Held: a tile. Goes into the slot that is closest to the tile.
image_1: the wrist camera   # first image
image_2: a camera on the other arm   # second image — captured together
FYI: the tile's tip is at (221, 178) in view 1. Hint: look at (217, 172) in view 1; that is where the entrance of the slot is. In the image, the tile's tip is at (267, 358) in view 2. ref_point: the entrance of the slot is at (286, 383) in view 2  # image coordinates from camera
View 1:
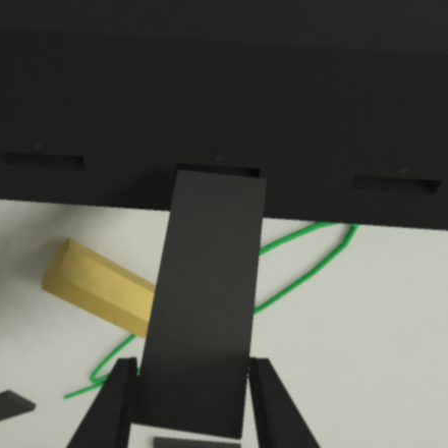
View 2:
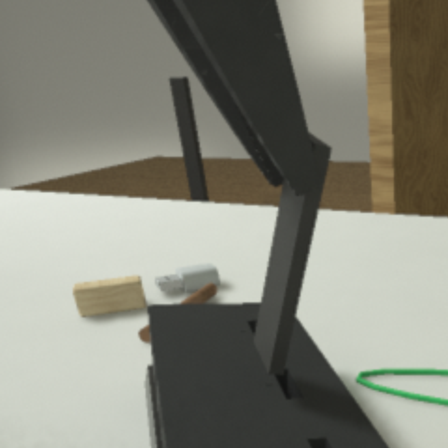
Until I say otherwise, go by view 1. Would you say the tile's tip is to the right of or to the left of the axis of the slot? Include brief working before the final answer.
Leading end at (221, 178), slot at (217, 172)
Gap along the axis ≈ 7.4 mm
Pushed straight in, it lands at (222, 157)
Its miss has a component of 4.7 px to the right
Scale that way ≈ 4.0 px/mm
Offset = 4.7 / 4.0 = 1.2 mm
So: Right
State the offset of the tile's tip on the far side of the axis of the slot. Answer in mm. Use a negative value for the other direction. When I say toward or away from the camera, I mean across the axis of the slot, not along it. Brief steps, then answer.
View 1: leading end at (221, 178), slot at (217, 172)
View 2: leading end at (267, 358), slot at (286, 383)
Let g be the gap along the axis, d the offset away from view 1's camera, and s the offset to the right in view 1
s ≈ 1.2 mm
In view 1 it looks 1.3 mm out along the axis: 0.7 g + 0.72 d = 1.3
In view 2 it looks -5.5 mm across the axis (right is positive): 0.97 d - 0.24 s = -5.5
Solving: g = 7.4 mm, d = -5.4 mm
So: -5.4
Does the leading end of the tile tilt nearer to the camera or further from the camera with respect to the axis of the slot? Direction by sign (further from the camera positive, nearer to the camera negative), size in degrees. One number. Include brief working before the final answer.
If it were straight, the tile would be seen about 45° from end-on
It's seen about 55° from end-on
Its back end leans 55 - 45 = 10° further from the camera, so its leading end points nearer to the camera
So: -10
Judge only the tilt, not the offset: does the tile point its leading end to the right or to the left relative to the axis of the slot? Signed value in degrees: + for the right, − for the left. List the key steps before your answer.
Leading end at (221, 178)
50 mm back along its center line: (191, 391)
If it were straight, that would be at (211, 381)
The difference has a component of 19.9 px to the left
At about 5.41 px/mm, that's 19.9 / 5.41 = 3.7 mm
Its back end leans asin(3.7 / 50) = 4° that way, so its leading end points to the right
So: 4
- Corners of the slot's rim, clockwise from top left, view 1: (174, 162), (261, 168), (258, 182), (175, 177)
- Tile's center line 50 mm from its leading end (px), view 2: (305, 169)
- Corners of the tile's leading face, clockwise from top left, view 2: (253, 341), (266, 343), (283, 375), (268, 374)
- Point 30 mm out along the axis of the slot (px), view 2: (289, 277)
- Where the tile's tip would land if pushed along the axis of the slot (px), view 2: (267, 382)
